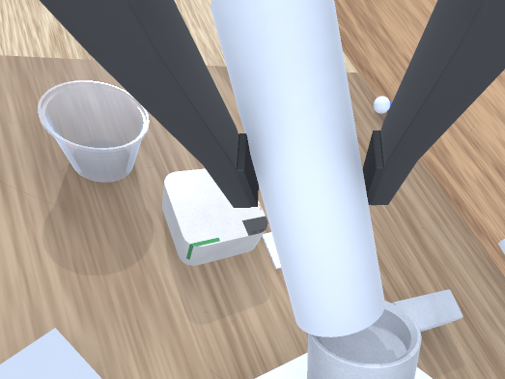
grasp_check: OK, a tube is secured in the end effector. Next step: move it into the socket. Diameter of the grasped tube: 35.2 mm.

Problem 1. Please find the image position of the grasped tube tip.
(339,307)
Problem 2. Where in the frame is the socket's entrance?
(363,325)
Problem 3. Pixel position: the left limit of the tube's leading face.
(296,311)
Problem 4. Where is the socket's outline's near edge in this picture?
(362,358)
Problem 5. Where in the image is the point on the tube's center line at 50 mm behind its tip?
(311,183)
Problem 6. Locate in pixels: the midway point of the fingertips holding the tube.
(310,190)
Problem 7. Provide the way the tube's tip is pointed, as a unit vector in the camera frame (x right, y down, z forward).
[0.22, 0.92, 0.31]
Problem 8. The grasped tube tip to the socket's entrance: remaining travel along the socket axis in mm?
4.3 mm
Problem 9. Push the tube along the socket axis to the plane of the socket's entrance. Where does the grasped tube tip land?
(338,317)
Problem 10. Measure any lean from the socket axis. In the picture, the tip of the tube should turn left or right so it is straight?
left
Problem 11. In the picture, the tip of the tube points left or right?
right
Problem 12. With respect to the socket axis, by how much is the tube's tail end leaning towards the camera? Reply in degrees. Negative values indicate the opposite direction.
-1
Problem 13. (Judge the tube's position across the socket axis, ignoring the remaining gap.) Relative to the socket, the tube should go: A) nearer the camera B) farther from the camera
A
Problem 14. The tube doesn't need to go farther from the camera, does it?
No, it doesn't.
